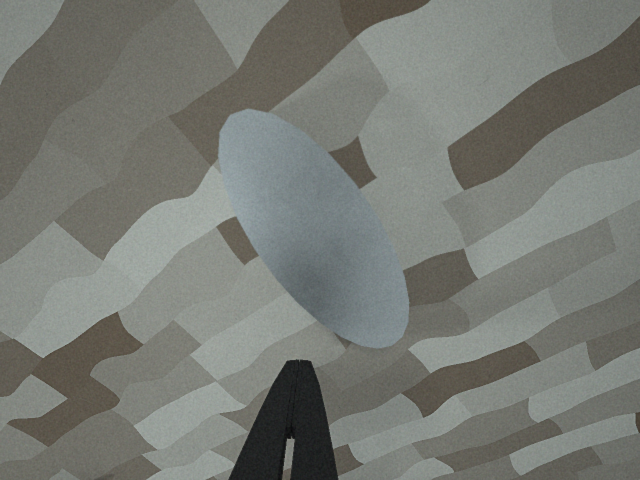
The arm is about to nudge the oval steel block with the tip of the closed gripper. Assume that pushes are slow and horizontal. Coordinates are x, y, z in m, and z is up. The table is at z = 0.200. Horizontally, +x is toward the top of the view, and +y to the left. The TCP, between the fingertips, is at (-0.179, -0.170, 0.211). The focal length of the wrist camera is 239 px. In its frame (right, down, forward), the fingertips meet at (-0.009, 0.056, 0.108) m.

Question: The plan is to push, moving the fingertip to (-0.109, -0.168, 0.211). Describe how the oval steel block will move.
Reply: It slides, and turns clockwise by about 10° (seen from above).
